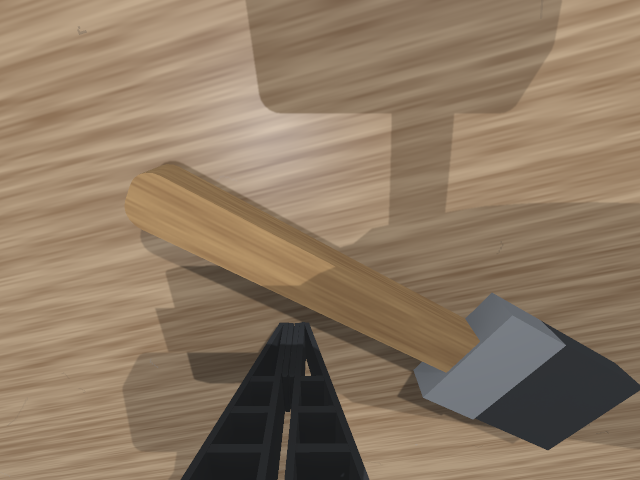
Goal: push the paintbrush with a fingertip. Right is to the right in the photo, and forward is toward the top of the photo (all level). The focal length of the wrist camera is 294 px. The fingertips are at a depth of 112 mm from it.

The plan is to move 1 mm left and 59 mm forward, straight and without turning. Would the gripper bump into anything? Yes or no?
Yes

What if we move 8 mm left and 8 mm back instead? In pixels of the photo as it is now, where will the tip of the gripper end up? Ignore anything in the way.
(275, 354)

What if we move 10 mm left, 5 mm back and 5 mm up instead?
(267, 359)
